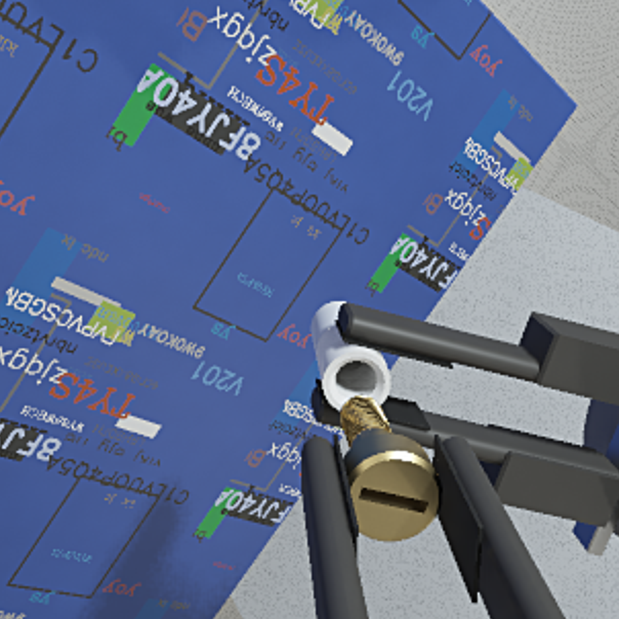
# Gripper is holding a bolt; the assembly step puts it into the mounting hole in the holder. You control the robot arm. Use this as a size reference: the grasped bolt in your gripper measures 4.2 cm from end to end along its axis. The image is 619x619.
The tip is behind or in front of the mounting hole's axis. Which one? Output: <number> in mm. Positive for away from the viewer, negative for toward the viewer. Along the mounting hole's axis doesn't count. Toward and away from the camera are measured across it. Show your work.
Tip at (360, 413), mounting hole at (356, 383)
Gap along the axis ≈ 17.9 mm
Pushed straight in, it lands at (351, 385)
Its miss has a component of 1.0 px away from the viewer
Scale that way ≈ 3.08 px/mm
Offset = 1.0 / 3.08 = 0.3 mm
Answer: 0.3
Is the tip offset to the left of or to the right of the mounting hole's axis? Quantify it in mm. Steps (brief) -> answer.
Tip at (360, 413), mounting hole at (356, 383)
Gap along the axis ≈ 17.9 mm
Pushed straight in, it lands at (351, 385)
Its miss has a component of 5.4 px to the left
Scale that way ≈ 3.35 px/mm
Offset = 5.4 / 3.35 = 1.6 mm
Answer: 1.6 mm left
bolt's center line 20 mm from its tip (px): (374, 450)
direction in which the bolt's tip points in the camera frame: [-0.02, -0.23, 0.97]
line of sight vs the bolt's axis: 28°
